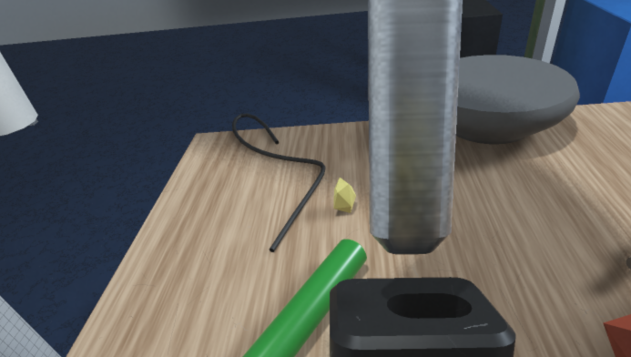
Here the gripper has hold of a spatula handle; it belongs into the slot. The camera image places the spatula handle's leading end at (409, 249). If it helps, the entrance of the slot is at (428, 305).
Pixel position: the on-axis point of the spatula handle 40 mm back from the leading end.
(413, 43)
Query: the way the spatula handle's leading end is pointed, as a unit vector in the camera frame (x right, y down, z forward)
[0.03, 0.96, 0.26]
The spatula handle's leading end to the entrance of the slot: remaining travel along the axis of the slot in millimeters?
12 mm
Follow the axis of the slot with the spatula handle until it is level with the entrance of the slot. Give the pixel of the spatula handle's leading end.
(407, 301)
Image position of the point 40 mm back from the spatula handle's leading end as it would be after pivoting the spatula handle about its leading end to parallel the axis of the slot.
(416, 43)
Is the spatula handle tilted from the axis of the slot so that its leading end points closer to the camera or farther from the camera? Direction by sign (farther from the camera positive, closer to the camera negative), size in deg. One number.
1
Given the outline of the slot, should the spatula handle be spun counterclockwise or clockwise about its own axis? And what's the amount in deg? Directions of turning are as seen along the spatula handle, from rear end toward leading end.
counterclockwise, 1°
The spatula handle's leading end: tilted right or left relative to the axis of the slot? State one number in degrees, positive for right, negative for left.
1
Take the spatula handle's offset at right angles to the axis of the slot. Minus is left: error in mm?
-4 mm
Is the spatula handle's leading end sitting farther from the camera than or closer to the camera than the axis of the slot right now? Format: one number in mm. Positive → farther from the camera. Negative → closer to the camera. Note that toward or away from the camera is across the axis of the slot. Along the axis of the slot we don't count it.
1
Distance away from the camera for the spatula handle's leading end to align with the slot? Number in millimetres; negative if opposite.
-1
